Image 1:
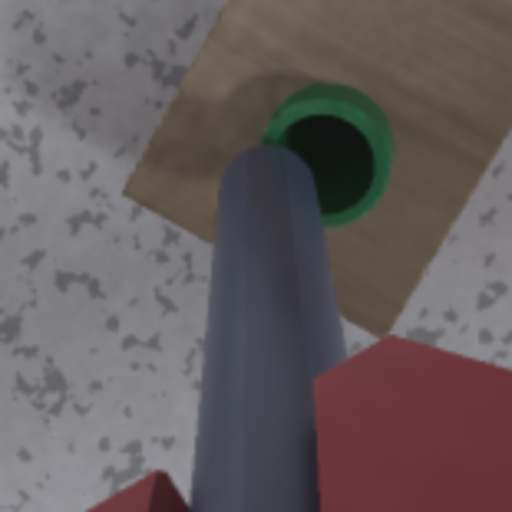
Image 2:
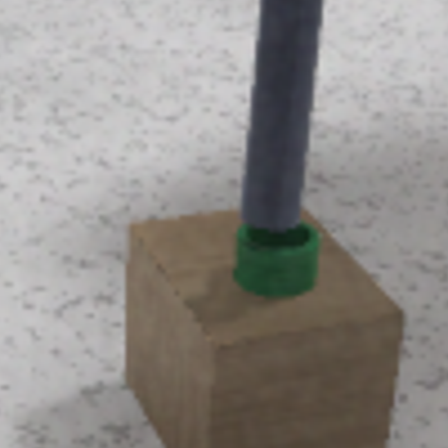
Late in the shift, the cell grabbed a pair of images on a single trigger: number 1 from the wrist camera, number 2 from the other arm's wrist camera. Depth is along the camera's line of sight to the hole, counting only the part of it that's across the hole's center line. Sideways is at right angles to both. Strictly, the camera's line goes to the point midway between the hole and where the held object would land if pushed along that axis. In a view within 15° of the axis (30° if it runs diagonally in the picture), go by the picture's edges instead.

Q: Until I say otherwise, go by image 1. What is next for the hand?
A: Tilt the gripped straw's back end 6° to the left and 6° away from the viewer, pivoting on its tip. Shift the gripped straw 0.0040 m to the right and 0.0033 m toward the viewer. Then slide it straight in.
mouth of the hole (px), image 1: (322, 164)
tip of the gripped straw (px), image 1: (267, 192)
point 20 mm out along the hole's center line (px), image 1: (302, 222)
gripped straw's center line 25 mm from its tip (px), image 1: (270, 257)
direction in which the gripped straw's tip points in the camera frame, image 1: [0.00, -0.11, 0.99]
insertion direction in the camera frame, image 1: [0.13, -0.17, 0.98]
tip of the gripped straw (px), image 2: (269, 219)
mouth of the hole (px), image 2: (278, 233)
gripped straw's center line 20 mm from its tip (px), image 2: (282, 93)
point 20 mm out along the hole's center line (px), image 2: (287, 117)
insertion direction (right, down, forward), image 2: [-0.04, 0.90, 0.43]
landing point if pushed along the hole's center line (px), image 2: (267, 247)
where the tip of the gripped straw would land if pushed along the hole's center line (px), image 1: (273, 179)
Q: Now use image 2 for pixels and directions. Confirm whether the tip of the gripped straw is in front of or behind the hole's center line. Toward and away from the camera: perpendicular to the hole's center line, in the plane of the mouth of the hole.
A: in front
